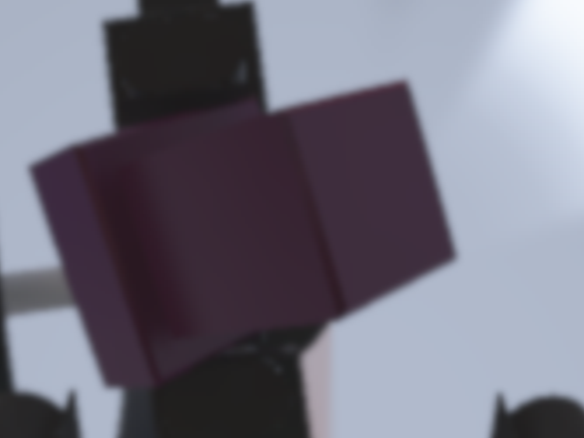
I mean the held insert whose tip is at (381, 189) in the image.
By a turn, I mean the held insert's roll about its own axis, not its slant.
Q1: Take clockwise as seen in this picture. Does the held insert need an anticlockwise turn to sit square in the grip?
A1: no
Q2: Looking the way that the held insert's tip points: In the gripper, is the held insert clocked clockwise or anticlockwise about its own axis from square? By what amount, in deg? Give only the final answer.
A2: 13.4° clockwise
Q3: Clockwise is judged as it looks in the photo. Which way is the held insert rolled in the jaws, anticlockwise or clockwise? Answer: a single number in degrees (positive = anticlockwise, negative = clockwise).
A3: 13.4
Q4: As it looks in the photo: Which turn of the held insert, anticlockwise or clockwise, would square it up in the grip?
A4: clockwise
